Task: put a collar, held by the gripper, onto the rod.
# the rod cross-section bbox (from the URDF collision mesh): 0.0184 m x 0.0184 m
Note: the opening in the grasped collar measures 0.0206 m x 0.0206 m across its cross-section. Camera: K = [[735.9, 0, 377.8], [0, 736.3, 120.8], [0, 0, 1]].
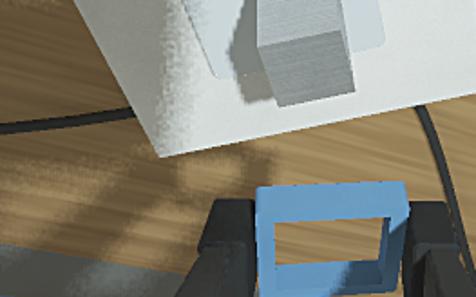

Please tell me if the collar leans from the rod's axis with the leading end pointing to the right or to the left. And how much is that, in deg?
0°
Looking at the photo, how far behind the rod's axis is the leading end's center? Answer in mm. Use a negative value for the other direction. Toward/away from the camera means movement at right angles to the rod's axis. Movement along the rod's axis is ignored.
+6.7
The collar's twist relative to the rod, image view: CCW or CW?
CW
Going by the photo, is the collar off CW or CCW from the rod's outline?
It's off 14° CW.
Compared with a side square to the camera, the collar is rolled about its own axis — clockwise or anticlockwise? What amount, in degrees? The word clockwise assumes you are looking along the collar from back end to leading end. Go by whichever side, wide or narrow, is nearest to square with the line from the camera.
5° clockwise
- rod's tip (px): (308,70)
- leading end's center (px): (328,229)
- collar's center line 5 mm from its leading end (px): (330,251)
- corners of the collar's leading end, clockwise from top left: (254,185), (405,179), (392,267), (259,275)
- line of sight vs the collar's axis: 52°
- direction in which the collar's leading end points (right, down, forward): [-0.12, -0.68, 0.72]
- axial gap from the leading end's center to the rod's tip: 40.2 mm
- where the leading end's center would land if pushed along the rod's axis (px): (315,92)
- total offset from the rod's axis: 6.8 mm
